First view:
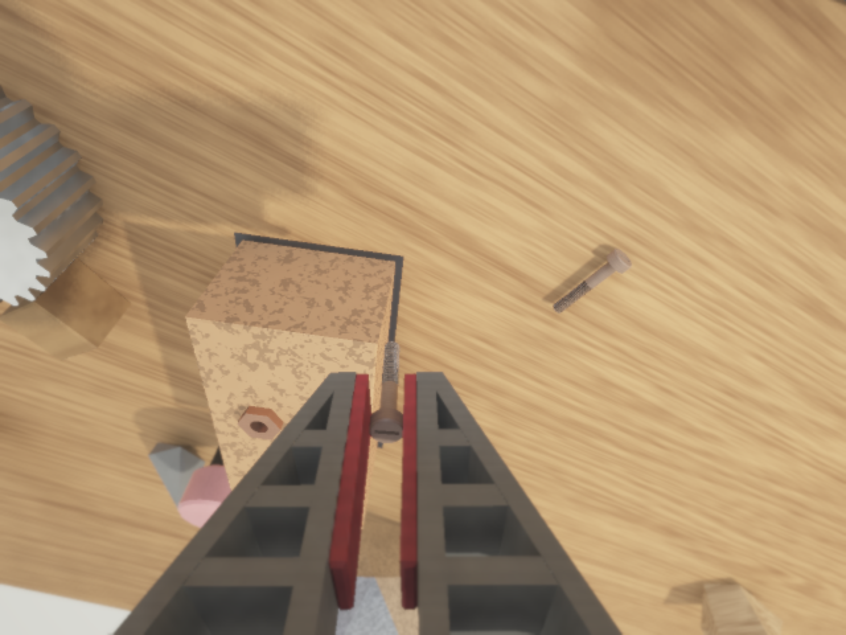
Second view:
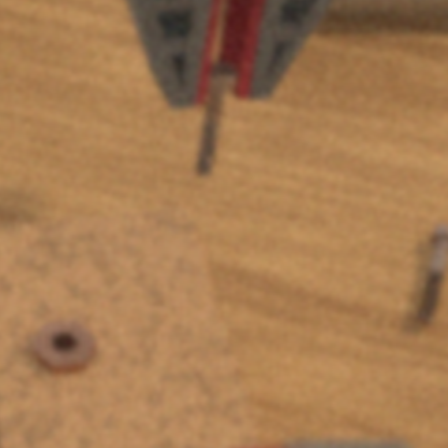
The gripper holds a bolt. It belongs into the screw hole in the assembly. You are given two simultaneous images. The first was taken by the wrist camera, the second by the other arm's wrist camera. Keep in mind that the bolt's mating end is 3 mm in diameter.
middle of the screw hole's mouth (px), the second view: (64, 342)
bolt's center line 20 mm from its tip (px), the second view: (218, 78)
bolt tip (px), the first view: (392, 346)
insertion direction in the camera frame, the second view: [0.02, 0.71, 0.71]
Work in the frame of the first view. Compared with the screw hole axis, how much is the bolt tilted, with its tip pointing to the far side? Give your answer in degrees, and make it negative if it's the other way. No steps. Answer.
5.3
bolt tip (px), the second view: (203, 172)
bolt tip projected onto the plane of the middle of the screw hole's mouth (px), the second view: (203, 177)
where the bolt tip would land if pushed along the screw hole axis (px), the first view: (392, 342)
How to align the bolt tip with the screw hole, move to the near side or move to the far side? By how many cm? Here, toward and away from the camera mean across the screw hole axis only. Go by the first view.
far side, 3.9 cm
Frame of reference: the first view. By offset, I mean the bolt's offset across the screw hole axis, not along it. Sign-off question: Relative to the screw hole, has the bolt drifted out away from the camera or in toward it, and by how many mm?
In toward the camera, 39 mm
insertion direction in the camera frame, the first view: [0.08, -0.63, 0.77]
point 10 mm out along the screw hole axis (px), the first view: (243, 462)
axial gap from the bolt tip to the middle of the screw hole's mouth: 0.1 cm
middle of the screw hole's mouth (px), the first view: (258, 427)
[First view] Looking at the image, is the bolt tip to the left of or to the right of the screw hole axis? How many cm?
right, 2.2 cm
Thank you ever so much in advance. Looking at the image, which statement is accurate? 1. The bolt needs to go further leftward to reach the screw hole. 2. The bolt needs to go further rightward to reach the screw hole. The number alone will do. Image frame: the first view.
1
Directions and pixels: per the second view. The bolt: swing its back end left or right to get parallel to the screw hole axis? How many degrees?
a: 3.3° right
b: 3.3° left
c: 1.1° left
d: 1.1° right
b
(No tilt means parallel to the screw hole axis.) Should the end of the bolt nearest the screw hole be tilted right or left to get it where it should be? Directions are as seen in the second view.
right
